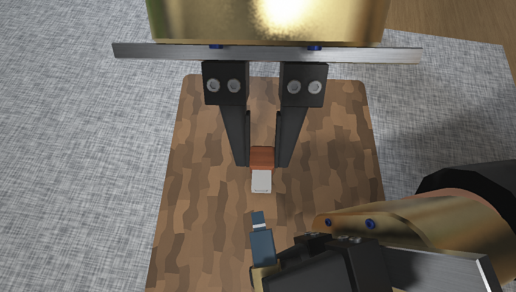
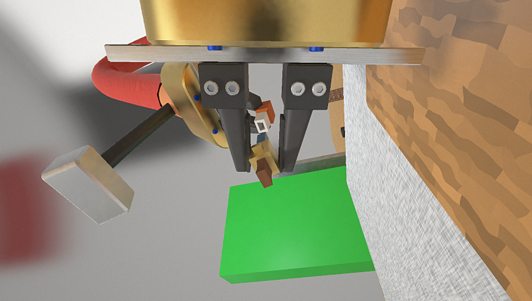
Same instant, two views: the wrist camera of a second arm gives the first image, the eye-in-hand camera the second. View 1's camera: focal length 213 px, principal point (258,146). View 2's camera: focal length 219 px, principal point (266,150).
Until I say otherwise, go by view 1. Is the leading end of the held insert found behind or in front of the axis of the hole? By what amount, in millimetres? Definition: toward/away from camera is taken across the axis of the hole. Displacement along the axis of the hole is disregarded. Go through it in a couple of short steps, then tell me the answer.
View 1: tip at (257,211), hole at (261,190)
View 2: tip at (264,135), hole at (261,126)
Let g be the gap along the axis, d the offset away from view 1's camera, and s the offset to the right in view 1
s ≈ -1.6 mm
In view 1 it looks 10.1 mm out along the axis: 0.96 g + 0.28 d = 10.1
In view 2 it looks 3.8 mm across the axis (right is positive): 0.85 d - 0.53 s = 3.8
Solving: g = 9.5 mm, d = 3.5 mm
Final answer: behind, 3.5 mm
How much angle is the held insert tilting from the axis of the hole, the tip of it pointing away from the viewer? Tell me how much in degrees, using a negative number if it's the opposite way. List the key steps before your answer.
If it were straight, the held insert would be seen about 79° from end-on
It's seen about 92° from end-on
Its rear end leans 92 - 79 = 13° away from the viewer, so its tip points toward the viewer
Final answer: -13
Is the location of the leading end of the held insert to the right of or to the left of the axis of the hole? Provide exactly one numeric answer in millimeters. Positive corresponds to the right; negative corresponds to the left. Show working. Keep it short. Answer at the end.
Tip at (257,211), hole at (261,190)
Gap along the axis ≈ 9.5 mm
Pushed straight in, it lands at (258,192)
Its miss has a component of 3.1 px to the left
Scale that way ≈ 1.96 px/mm
Offset = 3.1 / 1.96 = 1.6 mm
Final answer: -1.6
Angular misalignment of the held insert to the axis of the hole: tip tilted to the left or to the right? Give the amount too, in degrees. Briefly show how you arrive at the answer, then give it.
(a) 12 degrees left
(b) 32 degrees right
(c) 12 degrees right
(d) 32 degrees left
Tip at (257,211)
20 mm back along its center line: (264,255)
If it were straight, that would be at (255,256)
The difference has a component of 8.7 px to the right
At about 2.16 px/mm, that's 8.7 / 2.16 = 4.0 mm
Its rear end leans asin(4.0 / 20) = 12° that way, so its tip points to the left
Final answer: a
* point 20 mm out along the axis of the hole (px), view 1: (260,233)
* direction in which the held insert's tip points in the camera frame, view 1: [-0.17, -0.95, 0.26]
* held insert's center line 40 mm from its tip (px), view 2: (264,168)
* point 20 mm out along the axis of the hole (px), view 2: (255,145)
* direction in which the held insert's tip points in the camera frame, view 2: [0.00, -0.43, 0.90]
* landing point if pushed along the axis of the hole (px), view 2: (267,127)
